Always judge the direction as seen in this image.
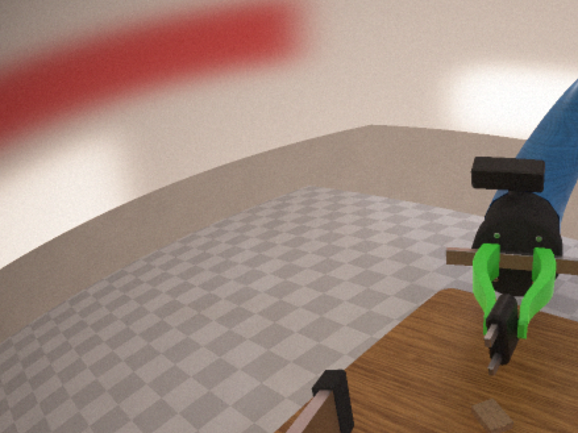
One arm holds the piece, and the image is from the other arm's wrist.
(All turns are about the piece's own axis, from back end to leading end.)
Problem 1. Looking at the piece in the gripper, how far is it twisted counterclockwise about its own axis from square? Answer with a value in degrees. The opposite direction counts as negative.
7
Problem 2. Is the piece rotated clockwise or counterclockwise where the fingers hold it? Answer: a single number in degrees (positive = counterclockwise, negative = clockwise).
7
